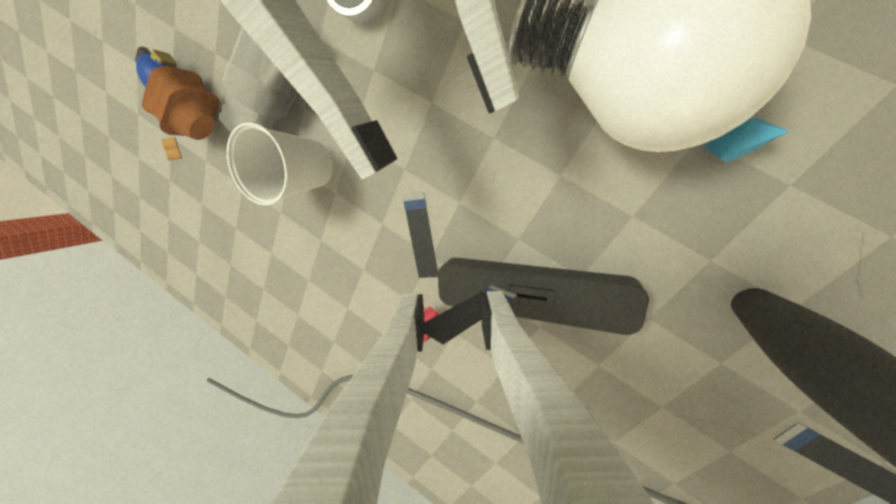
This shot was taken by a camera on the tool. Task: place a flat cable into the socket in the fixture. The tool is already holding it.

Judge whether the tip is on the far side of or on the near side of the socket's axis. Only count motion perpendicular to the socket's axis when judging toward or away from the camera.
near side
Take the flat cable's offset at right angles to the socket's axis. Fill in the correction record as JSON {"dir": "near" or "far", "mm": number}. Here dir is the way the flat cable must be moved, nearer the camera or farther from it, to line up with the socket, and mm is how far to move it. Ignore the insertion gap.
{"dir": "far", "mm": 4}
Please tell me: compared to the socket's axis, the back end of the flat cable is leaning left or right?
left
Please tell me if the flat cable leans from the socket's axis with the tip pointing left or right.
right
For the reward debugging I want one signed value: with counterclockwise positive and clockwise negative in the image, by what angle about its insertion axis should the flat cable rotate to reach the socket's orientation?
4°
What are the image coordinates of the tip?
(504, 291)
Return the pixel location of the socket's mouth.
(531, 297)
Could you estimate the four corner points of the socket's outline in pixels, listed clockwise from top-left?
(516, 293), (546, 297), (546, 301), (515, 297)
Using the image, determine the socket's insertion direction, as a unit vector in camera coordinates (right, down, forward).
[0.34, -0.30, 0.89]
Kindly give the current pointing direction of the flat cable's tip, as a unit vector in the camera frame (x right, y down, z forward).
[0.66, -0.21, 0.72]
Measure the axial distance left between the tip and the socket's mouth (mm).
11 mm
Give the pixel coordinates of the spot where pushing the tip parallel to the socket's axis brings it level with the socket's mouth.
(507, 283)
